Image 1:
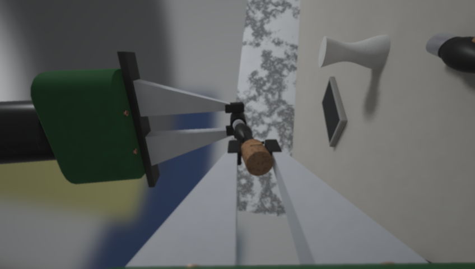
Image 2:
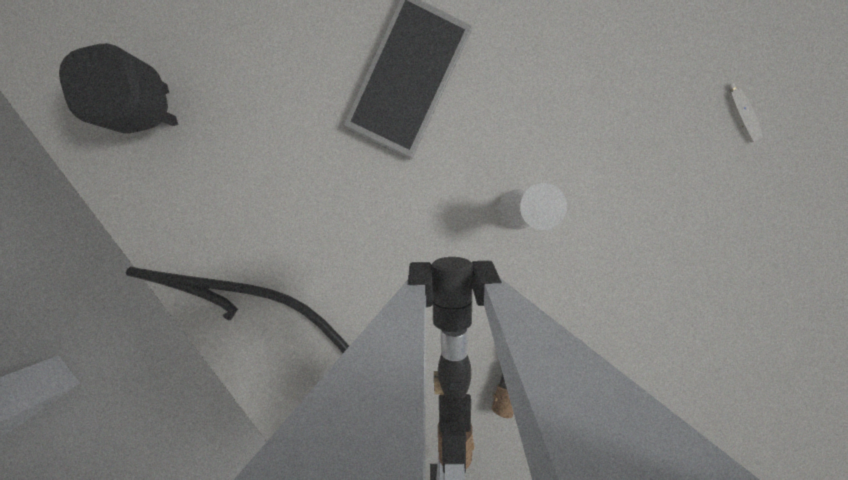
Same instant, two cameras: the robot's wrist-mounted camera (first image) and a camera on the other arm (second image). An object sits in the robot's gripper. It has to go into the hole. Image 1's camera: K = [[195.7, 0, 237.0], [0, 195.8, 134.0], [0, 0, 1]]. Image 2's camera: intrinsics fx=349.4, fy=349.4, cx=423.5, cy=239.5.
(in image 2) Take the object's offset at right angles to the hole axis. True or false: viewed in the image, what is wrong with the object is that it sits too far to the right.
True

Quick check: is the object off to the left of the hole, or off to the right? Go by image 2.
It's off to the right.

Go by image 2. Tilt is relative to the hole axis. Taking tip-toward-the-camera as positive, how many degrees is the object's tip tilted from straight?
8 degrees
